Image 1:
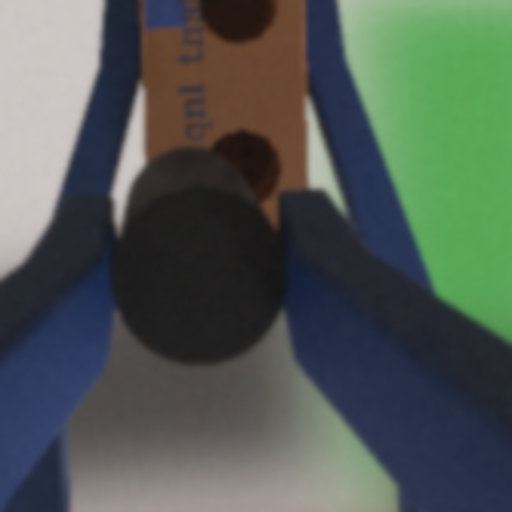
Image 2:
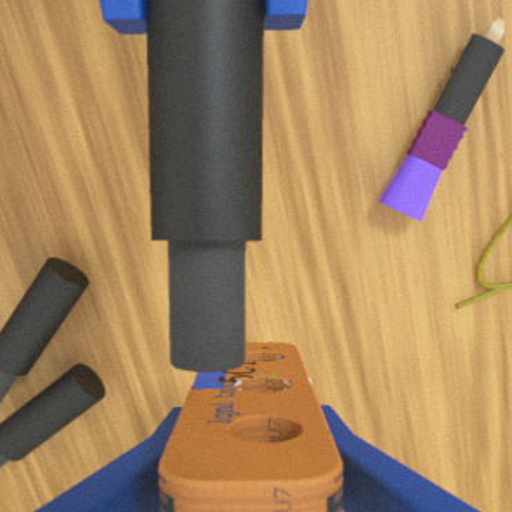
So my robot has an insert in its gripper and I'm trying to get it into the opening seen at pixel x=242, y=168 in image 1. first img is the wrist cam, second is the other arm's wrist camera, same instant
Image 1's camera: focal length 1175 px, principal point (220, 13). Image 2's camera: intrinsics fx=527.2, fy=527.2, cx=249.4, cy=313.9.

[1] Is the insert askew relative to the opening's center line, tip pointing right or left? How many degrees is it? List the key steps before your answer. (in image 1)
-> Tip at (185, 192)
50 mm back along its center line: (195, 251)
If it were straight, that would be at (188, 255)
The difference has a component of 7.8 px right
At about 9.34 px/mm, that's 7.8 / 9.34 = 0.8 mm
Its rear end leans asin(0.8 / 50) = 1° that way, so its tip points left
Final answer: Left, 1°
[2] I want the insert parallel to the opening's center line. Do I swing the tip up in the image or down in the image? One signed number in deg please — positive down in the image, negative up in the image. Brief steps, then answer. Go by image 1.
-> Tip at (185, 192)
50 mm back along its center line: (195, 251)
If it were straight, that would be at (188, 255)
The difference has a component of 3.7 px up in the image
At about 9.38 px/mm, that's 3.7 / 9.38 = 0.4 mm
Its rear end leans asin(0.4 / 50) = 0° that way
Final answer: 0
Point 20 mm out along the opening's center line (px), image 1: (249, 184)
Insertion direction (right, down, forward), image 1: [-0.04, 0.02, 1.00]
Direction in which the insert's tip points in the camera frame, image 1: [-0.05, 0.03, 1.00]
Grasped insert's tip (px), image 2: (207, 363)
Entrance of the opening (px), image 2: (265, 427)
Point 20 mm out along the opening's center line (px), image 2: (264, 308)
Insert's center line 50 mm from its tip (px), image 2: (205, 28)
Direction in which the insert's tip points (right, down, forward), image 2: [-0.01, 0.99, 0.14]
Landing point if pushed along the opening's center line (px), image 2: (209, 433)
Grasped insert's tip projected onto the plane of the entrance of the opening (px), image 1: (185, 183)
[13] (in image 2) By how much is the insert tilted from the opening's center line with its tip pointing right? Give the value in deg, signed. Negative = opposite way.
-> -1
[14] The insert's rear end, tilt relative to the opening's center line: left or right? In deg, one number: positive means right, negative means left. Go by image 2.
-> 1
